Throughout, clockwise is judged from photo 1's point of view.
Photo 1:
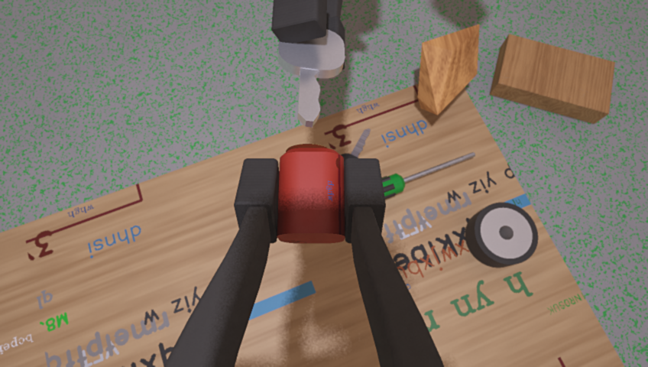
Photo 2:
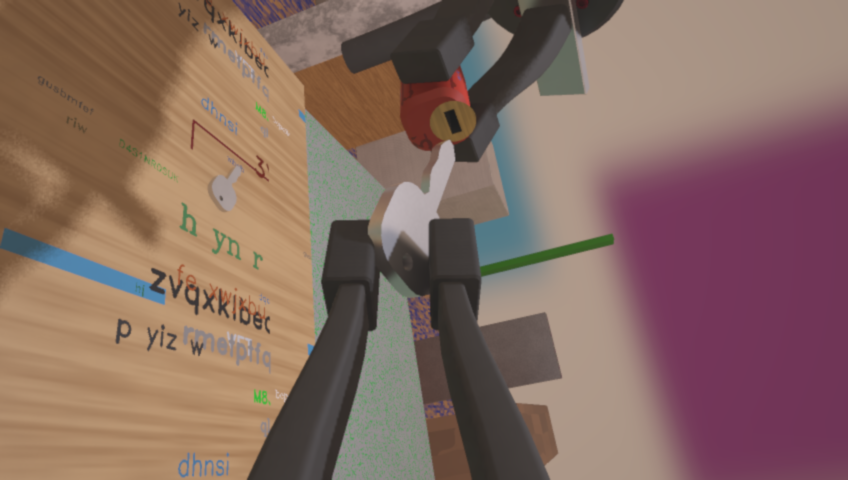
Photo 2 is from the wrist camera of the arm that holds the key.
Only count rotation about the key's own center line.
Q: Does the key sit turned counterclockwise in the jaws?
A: no
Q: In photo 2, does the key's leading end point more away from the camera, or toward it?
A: away
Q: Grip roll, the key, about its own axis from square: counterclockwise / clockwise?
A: clockwise
